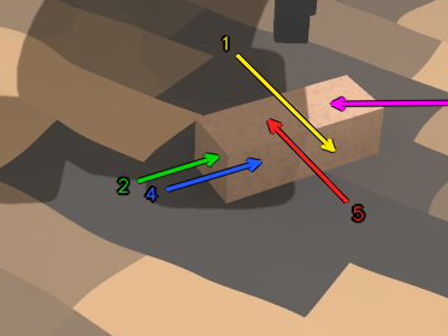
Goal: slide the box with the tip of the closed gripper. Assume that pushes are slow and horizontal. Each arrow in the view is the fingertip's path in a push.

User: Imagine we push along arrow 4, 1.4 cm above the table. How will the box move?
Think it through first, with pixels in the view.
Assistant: The push goes from (167, 189) to (258, 162).
In the view, it goes mostly right.
The center of mass is at (289, 136). Projected to the push's height, it's at (289, 130).
The push's line passes below the center of mass.
Pushing right, below the center of mass, turns it counterclockwise.
Answer: It slides, and turns counterclockwise by about 10° (seen from above).
